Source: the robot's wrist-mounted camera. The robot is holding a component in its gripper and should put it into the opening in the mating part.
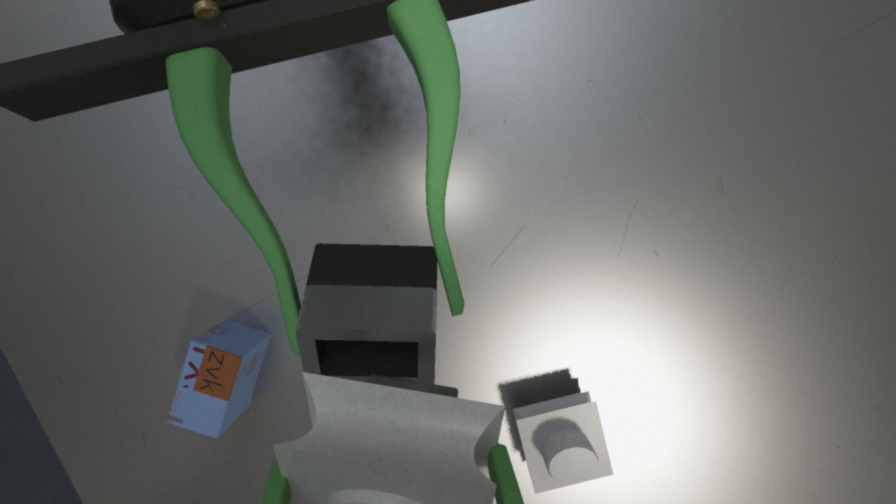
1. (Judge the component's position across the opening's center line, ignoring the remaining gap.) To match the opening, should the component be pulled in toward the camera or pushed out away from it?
Pulled in
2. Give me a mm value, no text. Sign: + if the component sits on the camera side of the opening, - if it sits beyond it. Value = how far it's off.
-2
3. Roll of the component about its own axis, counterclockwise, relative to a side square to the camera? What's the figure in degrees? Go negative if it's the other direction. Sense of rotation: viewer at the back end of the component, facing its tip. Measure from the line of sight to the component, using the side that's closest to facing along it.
7.1
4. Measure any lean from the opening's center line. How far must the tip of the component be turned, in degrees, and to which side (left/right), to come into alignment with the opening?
9.1 degrees, left
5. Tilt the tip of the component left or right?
Left
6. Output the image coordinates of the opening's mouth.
(368, 359)
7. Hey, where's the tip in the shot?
(413, 393)
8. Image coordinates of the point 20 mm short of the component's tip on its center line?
(390, 492)
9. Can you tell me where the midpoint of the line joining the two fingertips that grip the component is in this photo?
(391, 459)
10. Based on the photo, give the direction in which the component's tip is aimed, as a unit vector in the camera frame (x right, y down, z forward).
[0.16, -0.68, 0.72]
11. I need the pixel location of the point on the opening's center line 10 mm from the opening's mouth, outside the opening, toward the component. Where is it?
(363, 403)
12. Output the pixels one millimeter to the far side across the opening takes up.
3.1
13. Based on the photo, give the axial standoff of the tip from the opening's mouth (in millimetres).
6 mm
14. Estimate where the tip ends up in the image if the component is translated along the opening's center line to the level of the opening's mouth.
(415, 370)
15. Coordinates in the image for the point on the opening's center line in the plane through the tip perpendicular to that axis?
(365, 383)
